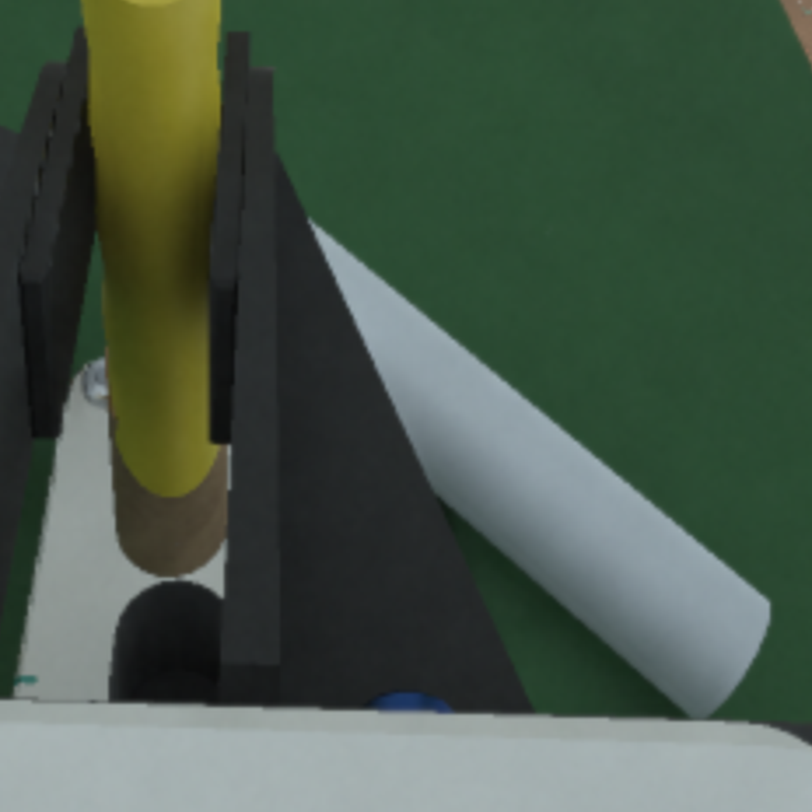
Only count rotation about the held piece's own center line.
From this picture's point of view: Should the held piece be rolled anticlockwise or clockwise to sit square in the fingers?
clockwise
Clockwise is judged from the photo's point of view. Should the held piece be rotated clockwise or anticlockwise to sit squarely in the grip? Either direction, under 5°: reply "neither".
clockwise
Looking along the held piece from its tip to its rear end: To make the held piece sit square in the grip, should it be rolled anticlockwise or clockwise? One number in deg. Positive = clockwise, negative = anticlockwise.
-9
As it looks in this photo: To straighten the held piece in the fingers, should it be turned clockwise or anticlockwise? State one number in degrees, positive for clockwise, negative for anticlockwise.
9
